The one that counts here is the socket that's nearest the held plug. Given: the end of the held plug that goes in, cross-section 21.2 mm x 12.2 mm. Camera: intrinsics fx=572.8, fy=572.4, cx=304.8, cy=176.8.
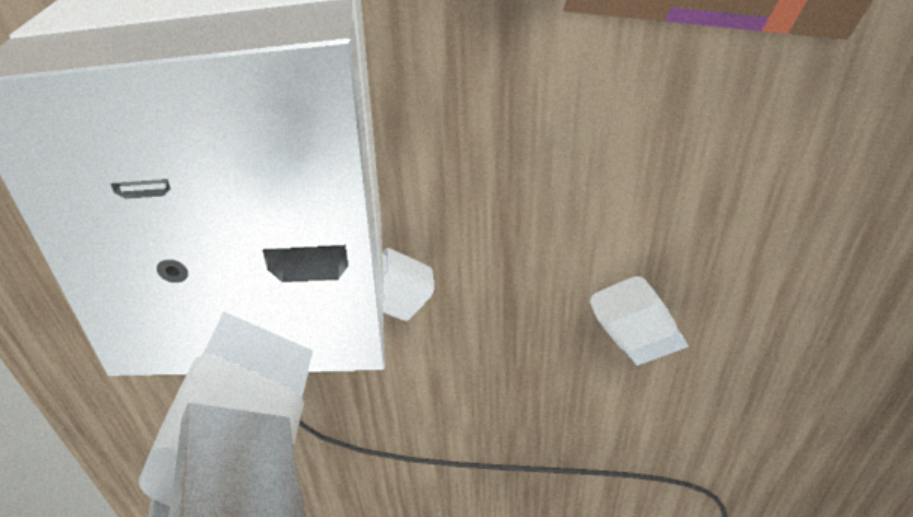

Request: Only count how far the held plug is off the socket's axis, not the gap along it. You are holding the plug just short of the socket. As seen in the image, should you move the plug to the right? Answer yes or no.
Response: Yes
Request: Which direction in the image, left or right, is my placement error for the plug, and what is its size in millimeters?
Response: Left, 8.0 mm
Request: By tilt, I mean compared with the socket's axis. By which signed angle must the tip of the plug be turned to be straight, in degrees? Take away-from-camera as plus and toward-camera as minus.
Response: -5°
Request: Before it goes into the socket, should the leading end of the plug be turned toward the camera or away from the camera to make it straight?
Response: toward
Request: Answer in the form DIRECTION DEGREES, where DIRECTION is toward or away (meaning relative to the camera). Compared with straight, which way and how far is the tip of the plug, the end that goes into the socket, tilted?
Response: away 5
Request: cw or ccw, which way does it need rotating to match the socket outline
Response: ccw
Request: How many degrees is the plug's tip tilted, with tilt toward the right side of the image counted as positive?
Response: 8°
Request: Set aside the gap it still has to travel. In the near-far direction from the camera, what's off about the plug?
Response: It's too far from the camera.
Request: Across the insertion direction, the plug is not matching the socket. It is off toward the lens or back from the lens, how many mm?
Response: Back from the lens, 2.7 mm.
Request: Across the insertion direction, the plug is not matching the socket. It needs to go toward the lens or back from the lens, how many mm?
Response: Toward the lens, 2.7 mm.
